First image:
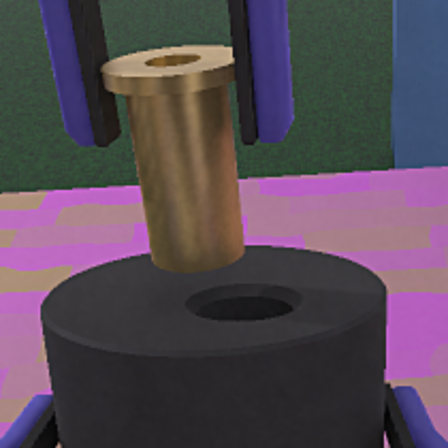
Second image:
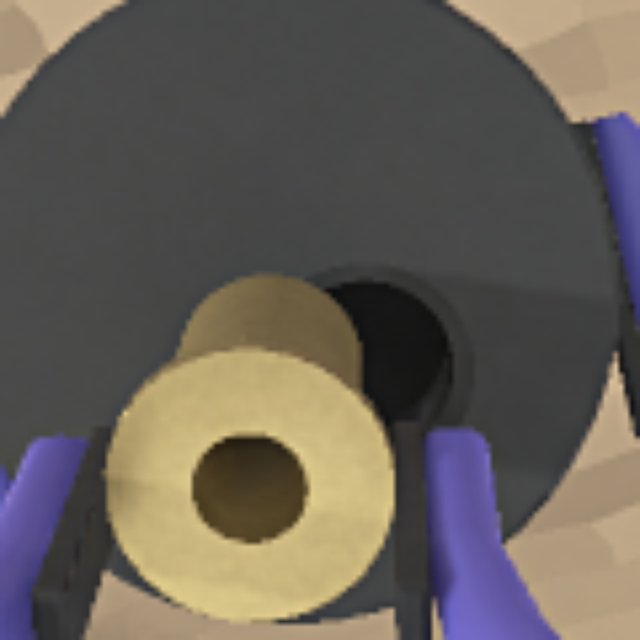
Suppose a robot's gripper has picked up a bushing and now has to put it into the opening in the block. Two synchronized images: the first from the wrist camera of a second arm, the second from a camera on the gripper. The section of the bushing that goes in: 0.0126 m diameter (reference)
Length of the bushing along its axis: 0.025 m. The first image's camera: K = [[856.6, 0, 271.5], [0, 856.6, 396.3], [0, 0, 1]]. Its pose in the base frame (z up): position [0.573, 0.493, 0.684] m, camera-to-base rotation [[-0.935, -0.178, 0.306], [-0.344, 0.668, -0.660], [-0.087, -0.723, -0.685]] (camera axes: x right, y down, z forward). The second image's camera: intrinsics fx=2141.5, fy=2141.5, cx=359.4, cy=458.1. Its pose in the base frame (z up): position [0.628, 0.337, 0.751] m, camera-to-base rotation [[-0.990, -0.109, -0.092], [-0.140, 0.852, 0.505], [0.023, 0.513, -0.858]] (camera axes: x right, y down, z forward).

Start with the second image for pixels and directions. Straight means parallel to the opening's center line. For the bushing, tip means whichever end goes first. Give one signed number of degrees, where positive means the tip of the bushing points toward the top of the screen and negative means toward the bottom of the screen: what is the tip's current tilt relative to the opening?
8

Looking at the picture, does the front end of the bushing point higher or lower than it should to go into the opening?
higher

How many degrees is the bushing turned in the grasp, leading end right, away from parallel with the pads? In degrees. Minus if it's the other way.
0

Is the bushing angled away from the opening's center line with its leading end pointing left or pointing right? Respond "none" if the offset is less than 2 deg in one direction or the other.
none

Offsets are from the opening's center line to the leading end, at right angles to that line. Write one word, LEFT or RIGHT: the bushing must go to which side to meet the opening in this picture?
RIGHT

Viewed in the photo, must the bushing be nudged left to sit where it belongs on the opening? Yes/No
No

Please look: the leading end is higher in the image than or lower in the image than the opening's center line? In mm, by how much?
Higher, 2 mm

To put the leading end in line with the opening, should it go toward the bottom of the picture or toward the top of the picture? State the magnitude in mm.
Down, 2 mm
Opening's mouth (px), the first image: (244, 301)
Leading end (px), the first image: (198, 253)
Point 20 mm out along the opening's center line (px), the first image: (236, 147)
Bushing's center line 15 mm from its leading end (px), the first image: (183, 141)
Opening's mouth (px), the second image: (364, 372)
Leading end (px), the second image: (270, 362)
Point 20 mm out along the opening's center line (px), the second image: (366, 426)
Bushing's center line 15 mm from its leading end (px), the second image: (258, 434)
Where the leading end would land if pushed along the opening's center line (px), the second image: (273, 349)
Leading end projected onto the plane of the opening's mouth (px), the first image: (201, 295)

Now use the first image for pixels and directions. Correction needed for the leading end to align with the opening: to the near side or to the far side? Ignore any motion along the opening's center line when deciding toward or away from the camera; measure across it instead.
Near side

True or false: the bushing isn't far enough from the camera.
False

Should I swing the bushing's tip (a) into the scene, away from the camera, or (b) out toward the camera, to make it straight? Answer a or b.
b
